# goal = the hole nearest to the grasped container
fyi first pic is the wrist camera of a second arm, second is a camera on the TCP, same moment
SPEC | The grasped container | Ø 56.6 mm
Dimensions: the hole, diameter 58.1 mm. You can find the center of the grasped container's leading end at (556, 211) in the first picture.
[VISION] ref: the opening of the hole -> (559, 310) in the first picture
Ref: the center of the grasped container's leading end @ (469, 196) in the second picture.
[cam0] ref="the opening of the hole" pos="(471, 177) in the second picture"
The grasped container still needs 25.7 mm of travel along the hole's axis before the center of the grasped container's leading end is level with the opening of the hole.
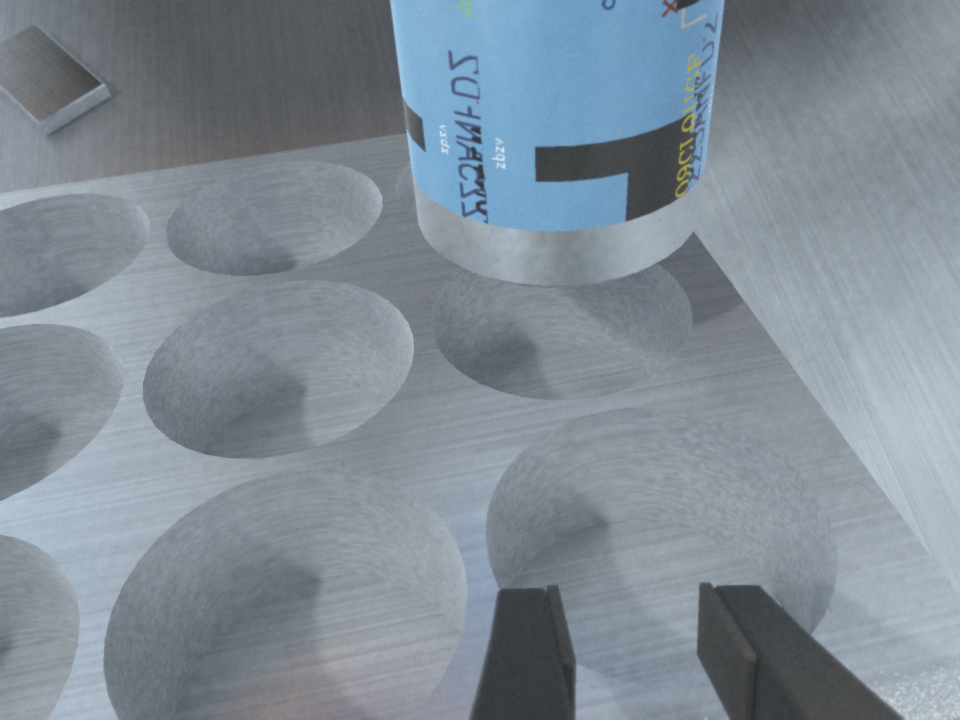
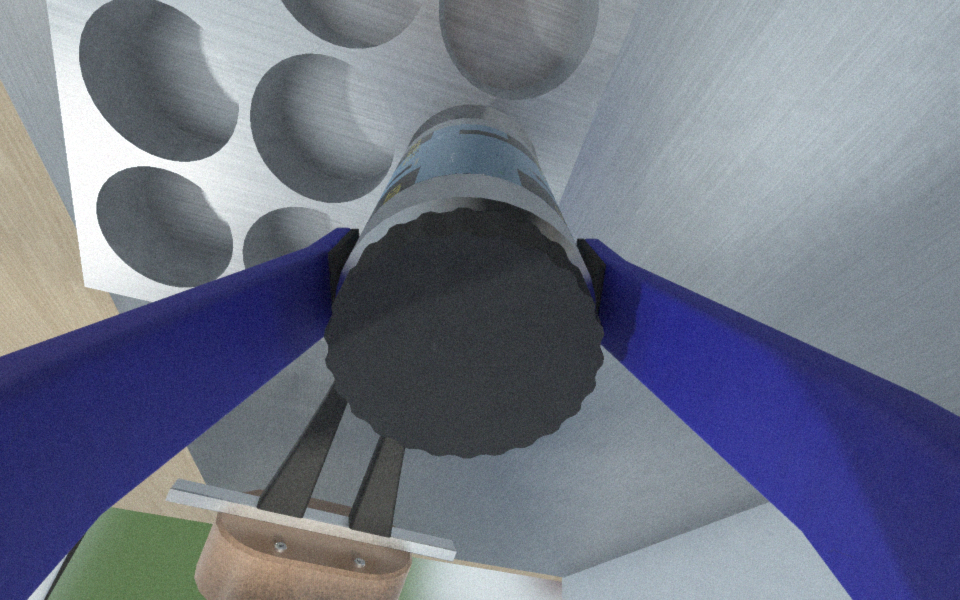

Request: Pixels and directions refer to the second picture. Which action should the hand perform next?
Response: It's lined up and straight, so guide it straight in.
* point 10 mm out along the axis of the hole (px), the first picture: (559, 273)
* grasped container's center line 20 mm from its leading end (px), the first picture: (555, 120)
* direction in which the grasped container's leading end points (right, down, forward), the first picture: [0.06, 0.76, 0.65]
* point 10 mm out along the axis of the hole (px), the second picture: (470, 184)
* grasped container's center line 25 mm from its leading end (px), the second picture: (468, 219)
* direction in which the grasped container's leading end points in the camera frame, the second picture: [-0.01, -0.51, 0.86]
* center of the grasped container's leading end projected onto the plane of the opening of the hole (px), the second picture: (469, 177)
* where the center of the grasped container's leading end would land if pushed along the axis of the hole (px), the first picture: (557, 310)
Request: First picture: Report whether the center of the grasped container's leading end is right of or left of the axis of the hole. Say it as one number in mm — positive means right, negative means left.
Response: -1
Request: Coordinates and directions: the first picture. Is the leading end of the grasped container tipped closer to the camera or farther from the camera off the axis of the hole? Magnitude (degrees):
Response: 0°
